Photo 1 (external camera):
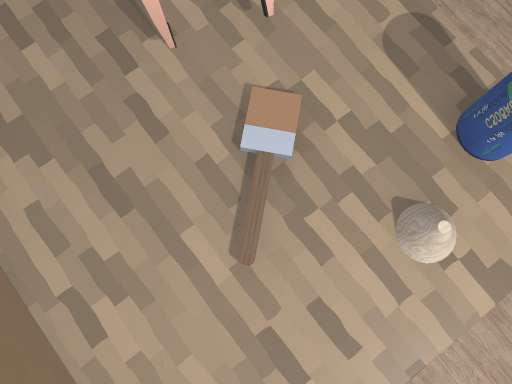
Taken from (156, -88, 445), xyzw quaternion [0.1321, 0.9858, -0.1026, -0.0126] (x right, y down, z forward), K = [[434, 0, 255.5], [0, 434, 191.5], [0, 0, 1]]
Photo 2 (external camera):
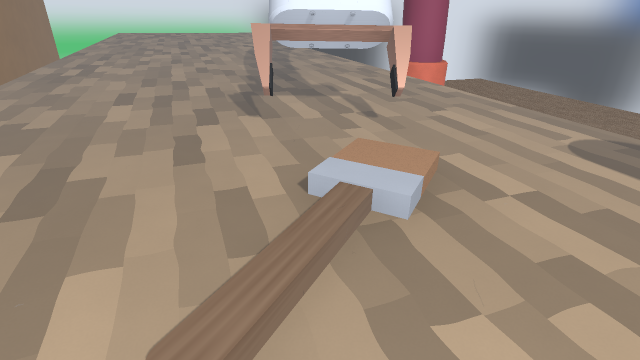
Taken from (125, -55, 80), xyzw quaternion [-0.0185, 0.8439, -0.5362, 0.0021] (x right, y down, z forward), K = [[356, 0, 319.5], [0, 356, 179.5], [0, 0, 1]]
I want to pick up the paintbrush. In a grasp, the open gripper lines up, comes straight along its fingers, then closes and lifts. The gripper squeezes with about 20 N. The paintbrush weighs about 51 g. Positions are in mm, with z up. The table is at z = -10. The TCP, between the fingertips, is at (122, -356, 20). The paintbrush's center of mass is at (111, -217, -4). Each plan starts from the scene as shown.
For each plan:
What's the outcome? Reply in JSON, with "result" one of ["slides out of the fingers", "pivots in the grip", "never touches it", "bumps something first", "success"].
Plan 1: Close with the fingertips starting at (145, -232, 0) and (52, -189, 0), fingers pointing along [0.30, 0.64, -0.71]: {"result": "success"}
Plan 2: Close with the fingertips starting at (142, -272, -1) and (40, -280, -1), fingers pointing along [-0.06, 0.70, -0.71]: {"result": "slides out of the fingers"}
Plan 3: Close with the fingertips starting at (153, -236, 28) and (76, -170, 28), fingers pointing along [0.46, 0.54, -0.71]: {"result": "never touches it"}
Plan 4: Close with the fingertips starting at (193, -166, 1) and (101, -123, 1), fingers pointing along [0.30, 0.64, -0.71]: {"result": "success"}
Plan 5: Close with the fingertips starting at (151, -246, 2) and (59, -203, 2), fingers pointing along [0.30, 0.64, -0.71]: {"result": "success"}
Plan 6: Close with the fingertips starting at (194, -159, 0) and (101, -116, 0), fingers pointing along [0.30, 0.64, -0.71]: {"result": "success"}
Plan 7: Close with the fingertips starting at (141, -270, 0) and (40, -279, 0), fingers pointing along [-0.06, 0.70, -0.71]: {"result": "slides out of the fingers"}
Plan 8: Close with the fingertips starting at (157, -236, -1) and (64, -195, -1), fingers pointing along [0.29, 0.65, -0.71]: {"result": "success"}
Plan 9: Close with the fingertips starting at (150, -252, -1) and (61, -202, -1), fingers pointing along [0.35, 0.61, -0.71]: {"result": "success"}
